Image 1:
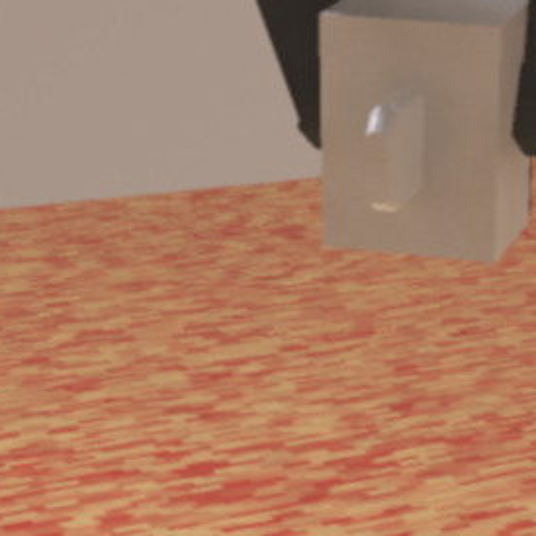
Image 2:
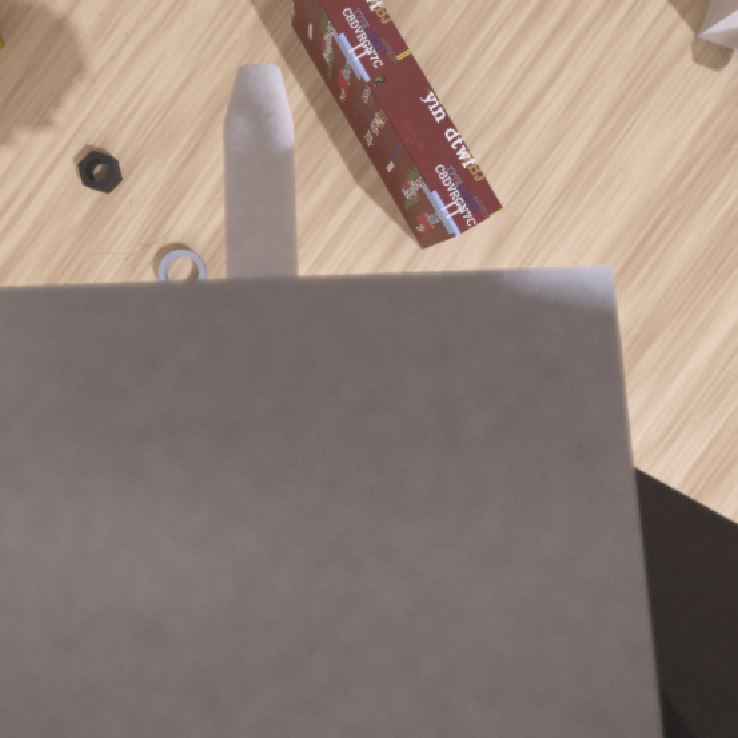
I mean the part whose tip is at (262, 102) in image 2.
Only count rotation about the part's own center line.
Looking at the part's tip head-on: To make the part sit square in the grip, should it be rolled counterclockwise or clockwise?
Counterclockwise
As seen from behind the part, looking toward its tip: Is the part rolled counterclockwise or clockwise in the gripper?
Counterclockwise
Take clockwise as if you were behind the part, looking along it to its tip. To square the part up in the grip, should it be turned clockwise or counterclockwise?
Clockwise
